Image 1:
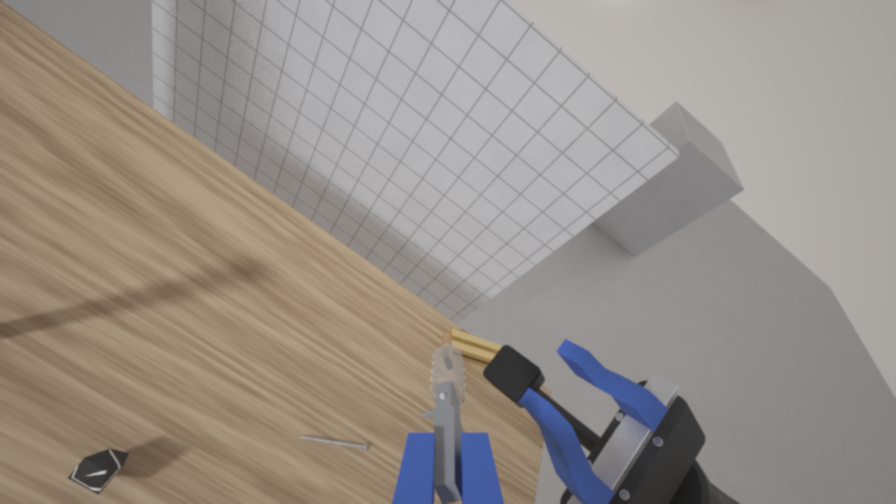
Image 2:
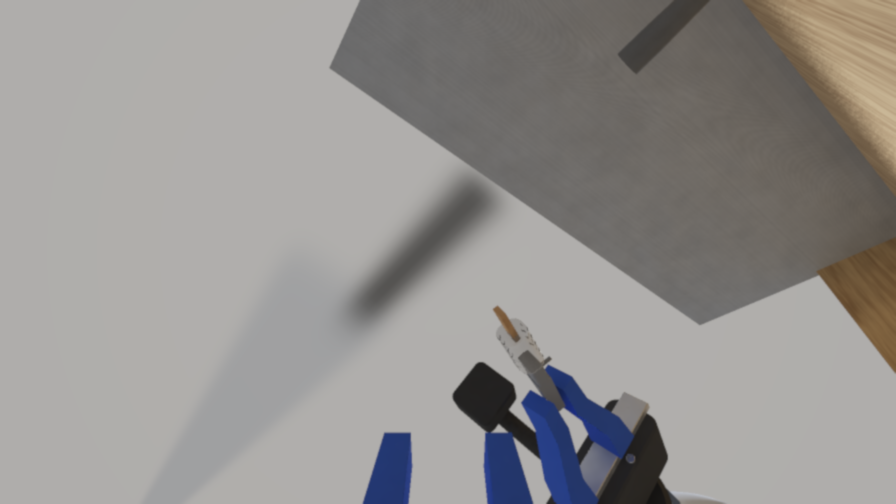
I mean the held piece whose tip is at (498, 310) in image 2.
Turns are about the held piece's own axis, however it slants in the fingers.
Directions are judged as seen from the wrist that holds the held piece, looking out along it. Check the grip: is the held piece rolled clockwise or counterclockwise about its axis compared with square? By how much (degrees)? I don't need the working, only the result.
17° counterclockwise
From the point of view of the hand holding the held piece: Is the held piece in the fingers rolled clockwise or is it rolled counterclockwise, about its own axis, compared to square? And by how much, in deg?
17° counterclockwise
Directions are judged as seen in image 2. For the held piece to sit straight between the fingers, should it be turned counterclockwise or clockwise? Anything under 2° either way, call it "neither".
Counterclockwise
